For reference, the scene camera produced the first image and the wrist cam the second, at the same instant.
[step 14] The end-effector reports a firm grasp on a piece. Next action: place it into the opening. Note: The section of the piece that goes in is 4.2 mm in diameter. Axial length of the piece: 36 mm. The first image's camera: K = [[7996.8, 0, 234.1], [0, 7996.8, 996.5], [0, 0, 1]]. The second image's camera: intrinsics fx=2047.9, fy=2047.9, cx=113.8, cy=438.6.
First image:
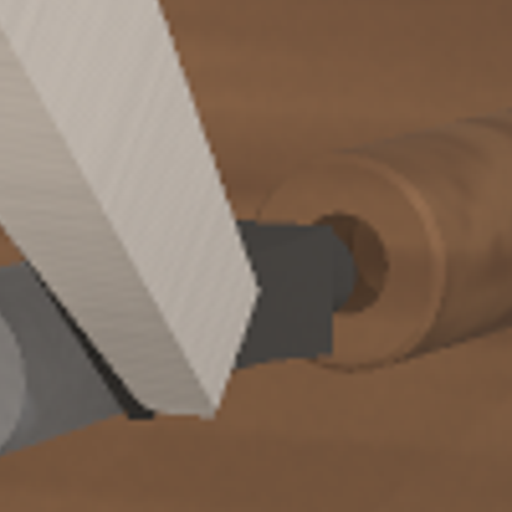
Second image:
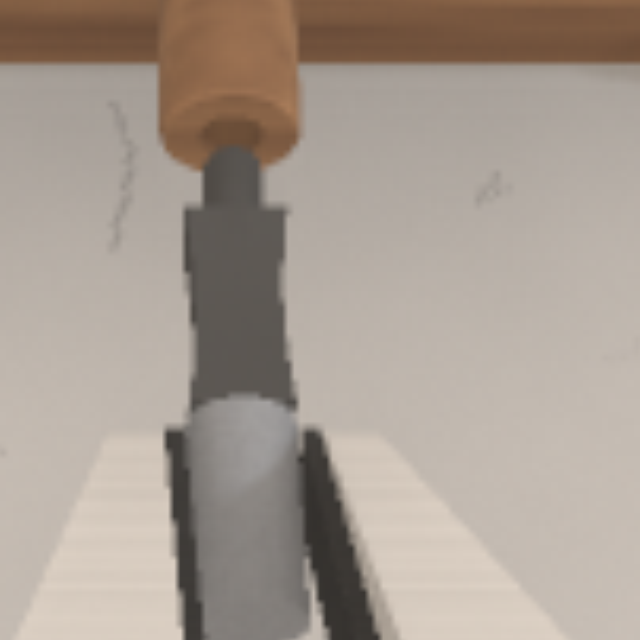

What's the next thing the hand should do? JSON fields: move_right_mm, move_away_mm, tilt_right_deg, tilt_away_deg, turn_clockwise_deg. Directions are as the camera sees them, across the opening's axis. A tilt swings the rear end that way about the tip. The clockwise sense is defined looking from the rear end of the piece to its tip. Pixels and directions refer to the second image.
{"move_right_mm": 0.0, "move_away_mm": 0.0, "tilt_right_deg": 0, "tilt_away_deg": 0, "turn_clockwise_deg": 0}
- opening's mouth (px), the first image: (342, 264)
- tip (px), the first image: (320, 270)
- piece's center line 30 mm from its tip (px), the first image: (11, 356)
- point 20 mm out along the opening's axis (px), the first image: (142, 320)
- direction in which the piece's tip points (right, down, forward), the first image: [0.46, -0.20, 0.87]
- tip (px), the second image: (231, 161)
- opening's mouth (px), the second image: (230, 136)
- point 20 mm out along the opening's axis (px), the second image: (239, 374)
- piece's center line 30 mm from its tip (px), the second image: (244, 537)
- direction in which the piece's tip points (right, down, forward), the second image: [0.00, -0.88, 0.48]
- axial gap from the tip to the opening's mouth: 0.2 cm
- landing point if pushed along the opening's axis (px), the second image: (230, 136)
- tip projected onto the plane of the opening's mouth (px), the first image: (342, 264)
